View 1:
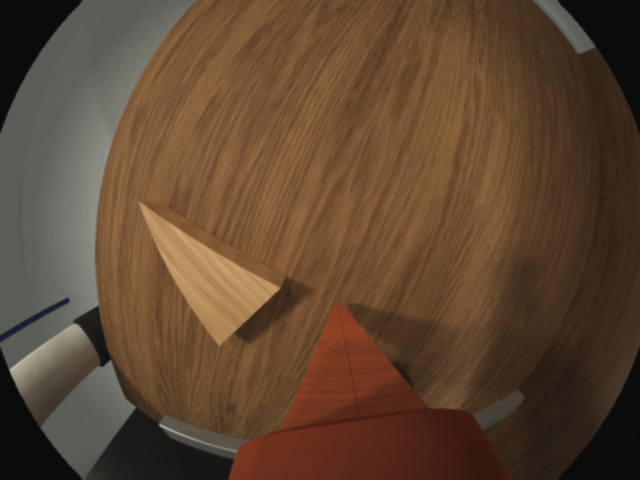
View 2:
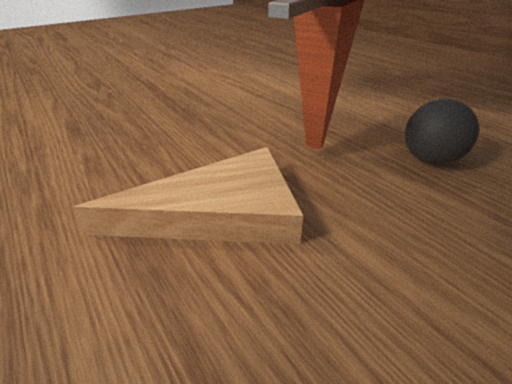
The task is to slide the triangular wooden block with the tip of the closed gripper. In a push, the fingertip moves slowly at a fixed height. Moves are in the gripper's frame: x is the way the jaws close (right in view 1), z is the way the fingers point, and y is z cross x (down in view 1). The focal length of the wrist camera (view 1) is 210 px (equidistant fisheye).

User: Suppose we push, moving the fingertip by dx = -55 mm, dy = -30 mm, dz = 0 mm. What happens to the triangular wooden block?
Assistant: It slides, and turns counterclockwise by about 15° (seen from above).

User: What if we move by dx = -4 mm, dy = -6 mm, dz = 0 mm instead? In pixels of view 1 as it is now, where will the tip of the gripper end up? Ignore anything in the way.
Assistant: (331, 303)
